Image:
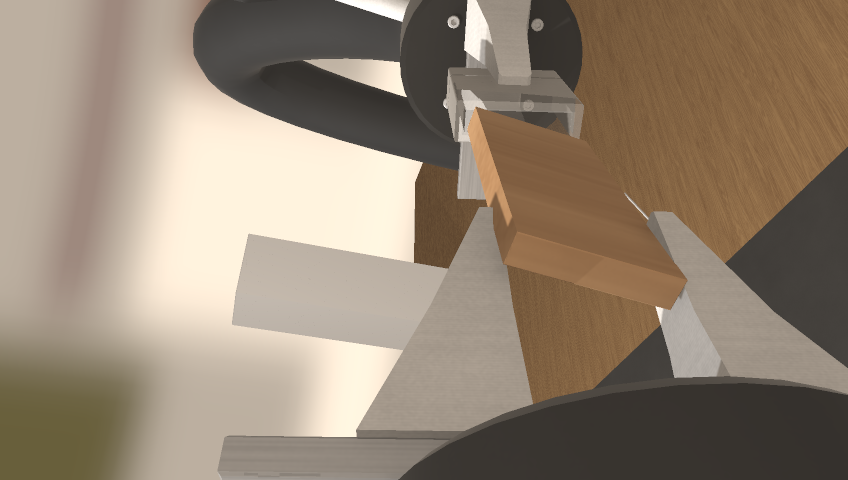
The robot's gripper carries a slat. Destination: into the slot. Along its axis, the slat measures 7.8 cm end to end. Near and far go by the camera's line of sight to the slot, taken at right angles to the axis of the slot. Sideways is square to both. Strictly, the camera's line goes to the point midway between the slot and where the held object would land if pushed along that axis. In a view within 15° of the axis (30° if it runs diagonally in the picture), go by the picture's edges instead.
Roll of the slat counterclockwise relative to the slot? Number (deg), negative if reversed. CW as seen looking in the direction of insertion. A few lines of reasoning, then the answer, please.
Across its leading end, its midline runs from (522, 145) to (531, 123)
Matched to the slot, that would run from (525, 146) to (528, 123)
So it's rolled about 16° clockwise
=> -16
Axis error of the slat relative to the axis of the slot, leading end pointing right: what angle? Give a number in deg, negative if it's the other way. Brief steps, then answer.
Leading end at (526, 134)
50 mm back along its center line: (564, 208)
If it were straight, that would be at (564, 208)
The difference has a component of 0.0 px left
At about 4.73 px/mm, that's 0.0 / 4.73 = 0.0 mm
Its tail end leans asin(0.0 / 50) = 0° that way
=> 0
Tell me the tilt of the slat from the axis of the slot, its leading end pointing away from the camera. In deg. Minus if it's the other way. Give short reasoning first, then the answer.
If it were straight, the slat would be seen about 21° from end-on
It's seen about 21° from end-on
Its tail end leans 21 - 21 = 0°
=> 0
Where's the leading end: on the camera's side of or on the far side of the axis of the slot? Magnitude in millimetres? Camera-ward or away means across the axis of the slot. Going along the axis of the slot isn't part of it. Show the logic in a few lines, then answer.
Leading end at (526, 134), slot at (518, 123)
Gap along the axis ≈ 24.4 mm
Pushed straight in, it lands at (514, 110)
Its miss has a component of 13.7 px towards the camera
Scale that way ≈ 3.01 px/mm
Offset = 13.7 / 3.01 = 4.6 mm
=> 4.6 mm to the camera's side
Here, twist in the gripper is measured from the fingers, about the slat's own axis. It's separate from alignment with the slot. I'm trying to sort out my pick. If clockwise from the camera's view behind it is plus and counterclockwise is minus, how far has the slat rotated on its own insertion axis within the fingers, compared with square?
16°
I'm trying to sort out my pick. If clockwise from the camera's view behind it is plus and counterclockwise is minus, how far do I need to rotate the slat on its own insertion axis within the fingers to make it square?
-16°
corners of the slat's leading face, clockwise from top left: (475, 106), (585, 140), (576, 162), (467, 128)
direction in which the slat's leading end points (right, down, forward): [-0.02, -0.46, 0.89]
